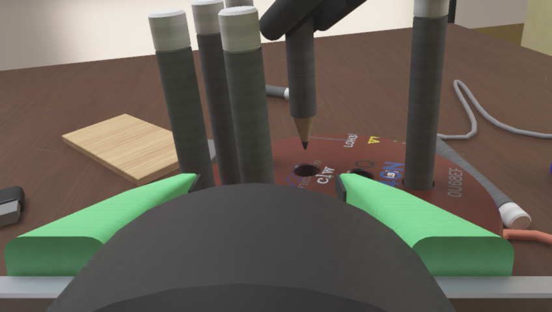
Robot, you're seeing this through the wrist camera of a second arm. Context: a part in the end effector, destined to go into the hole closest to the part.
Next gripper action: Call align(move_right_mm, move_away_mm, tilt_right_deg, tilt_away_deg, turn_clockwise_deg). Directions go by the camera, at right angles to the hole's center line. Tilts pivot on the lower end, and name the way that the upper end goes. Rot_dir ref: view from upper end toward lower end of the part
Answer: align(0.0, 0.1, 0, 0, 0)
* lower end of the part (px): (305, 149)
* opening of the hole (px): (306, 169)
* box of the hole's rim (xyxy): [293, 163, 319, 176]
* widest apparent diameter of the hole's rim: 26 px
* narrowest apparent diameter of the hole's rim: 12 px
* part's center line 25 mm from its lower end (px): (302, 102)
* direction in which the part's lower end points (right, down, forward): [0.08, 0.90, 0.44]
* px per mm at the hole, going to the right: 1.9
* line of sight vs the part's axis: 64°
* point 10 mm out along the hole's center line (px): (305, 152)
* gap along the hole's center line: 12 mm
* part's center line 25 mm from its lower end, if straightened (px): (302, 102)
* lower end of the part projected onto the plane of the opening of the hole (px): (306, 169)
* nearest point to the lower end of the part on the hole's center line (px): (305, 149)
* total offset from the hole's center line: 0 mm
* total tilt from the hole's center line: 0°
